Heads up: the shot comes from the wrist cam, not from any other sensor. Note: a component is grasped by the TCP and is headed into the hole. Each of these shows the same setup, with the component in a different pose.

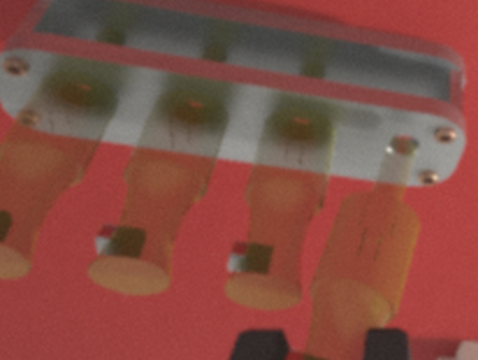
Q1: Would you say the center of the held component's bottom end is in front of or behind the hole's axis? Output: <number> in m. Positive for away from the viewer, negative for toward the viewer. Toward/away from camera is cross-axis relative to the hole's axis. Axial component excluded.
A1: -0.0064
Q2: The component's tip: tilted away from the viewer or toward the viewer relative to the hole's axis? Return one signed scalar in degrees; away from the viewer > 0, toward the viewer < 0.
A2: 1
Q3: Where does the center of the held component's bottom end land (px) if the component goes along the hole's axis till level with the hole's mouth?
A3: (403, 128)

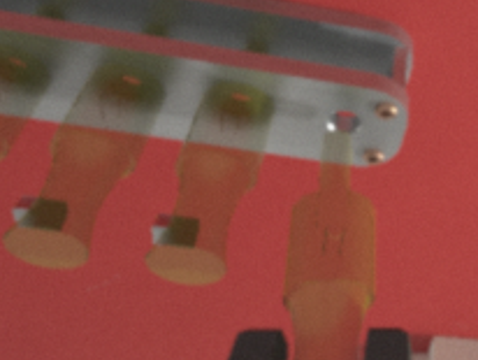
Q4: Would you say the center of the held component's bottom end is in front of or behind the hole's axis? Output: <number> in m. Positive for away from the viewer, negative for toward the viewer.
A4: -0.0010
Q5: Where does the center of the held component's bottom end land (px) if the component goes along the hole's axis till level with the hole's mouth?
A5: (340, 119)

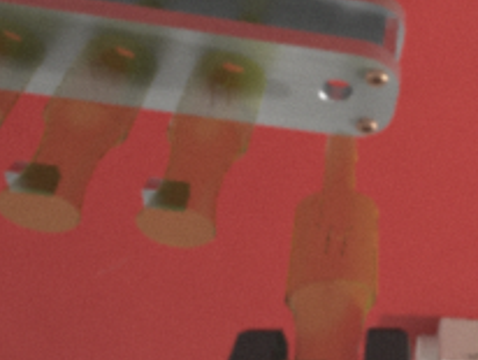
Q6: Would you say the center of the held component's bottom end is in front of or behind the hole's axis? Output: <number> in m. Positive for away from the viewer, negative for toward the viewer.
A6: 0.0037
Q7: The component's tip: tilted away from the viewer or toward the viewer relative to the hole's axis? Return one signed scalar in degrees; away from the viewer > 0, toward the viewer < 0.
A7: 1
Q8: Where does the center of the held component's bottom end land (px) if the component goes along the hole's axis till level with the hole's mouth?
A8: (348, 103)

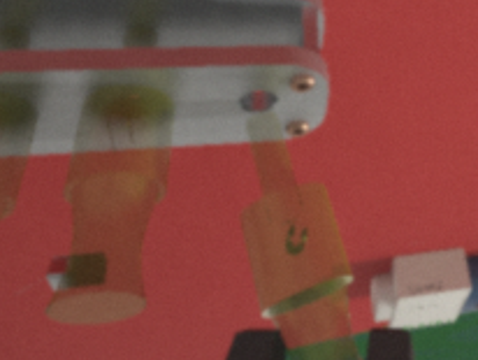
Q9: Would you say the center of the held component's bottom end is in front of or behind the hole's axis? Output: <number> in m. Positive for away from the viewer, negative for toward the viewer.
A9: 0.0021
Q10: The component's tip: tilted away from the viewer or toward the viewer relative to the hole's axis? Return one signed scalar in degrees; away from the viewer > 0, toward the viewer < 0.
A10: -7
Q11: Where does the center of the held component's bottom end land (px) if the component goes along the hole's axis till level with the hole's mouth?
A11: (261, 107)

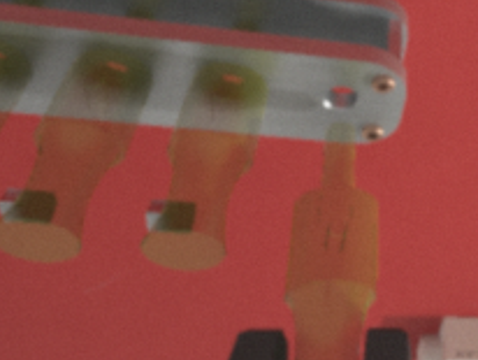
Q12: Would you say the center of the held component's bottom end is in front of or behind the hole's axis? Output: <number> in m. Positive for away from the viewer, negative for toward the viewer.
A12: 0.0032
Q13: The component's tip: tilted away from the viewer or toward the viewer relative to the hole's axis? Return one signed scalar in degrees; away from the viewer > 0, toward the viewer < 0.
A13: -4
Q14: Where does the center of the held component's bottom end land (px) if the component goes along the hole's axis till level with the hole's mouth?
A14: (343, 108)

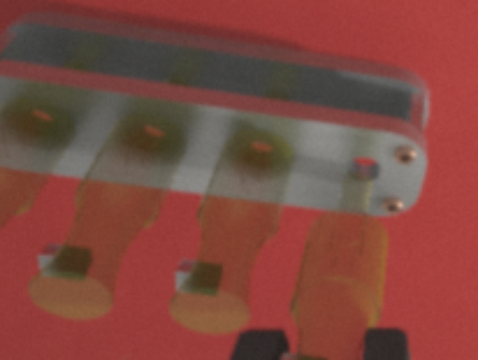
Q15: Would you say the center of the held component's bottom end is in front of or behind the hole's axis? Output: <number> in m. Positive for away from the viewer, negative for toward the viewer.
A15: 0.0030
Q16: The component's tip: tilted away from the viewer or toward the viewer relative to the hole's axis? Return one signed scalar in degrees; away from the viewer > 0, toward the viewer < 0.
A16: 11
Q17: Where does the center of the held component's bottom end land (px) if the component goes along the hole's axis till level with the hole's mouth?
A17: (357, 177)

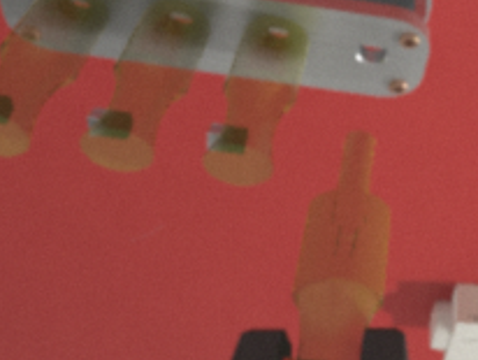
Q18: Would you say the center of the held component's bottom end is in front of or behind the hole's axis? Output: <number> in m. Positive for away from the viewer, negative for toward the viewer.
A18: 0.0000
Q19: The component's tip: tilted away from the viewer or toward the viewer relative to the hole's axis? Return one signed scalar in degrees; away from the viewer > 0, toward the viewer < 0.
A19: 0
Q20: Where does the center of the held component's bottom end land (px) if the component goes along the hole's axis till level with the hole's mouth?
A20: (372, 53)

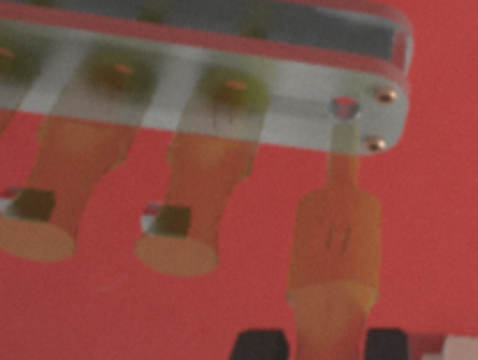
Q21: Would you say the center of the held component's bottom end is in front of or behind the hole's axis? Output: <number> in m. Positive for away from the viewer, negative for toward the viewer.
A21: 0.0022
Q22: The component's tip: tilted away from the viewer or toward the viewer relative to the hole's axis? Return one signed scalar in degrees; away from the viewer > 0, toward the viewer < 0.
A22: -4
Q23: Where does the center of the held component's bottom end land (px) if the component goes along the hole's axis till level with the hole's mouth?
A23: (347, 116)
